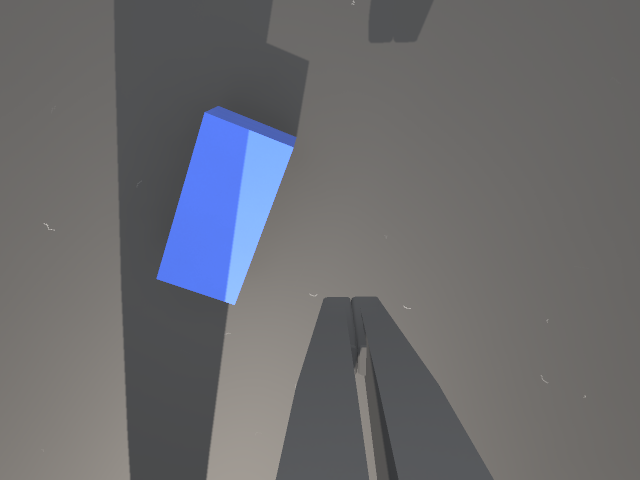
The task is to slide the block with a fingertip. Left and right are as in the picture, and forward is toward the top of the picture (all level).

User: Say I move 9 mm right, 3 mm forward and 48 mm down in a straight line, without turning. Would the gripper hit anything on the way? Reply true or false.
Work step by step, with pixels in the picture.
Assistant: Path of the gripper's tip: [350, 309] to [363, 247]
Height above the table: 75 mm to 27 mm
Nothing is in the way.
Answer: false
